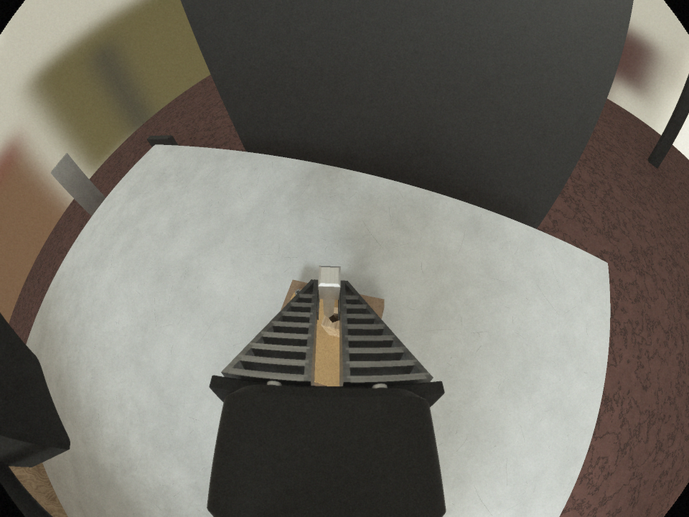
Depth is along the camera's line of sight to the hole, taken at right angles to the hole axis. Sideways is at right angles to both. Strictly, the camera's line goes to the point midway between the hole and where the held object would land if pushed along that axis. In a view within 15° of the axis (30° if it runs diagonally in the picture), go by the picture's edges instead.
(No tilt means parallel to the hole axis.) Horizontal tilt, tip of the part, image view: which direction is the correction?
Right
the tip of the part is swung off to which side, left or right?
left
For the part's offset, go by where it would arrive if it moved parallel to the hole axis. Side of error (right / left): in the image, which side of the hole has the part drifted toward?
Left
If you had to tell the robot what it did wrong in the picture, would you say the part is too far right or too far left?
I'd say it's too far left.
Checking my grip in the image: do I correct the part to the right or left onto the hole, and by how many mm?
Right, 2 mm
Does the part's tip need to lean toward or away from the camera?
It needs to lean toward the camera.
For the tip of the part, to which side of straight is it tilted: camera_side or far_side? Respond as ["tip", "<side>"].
["tip", "far_side"]
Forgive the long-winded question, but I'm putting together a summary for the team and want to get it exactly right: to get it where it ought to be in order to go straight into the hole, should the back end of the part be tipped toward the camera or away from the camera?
Away
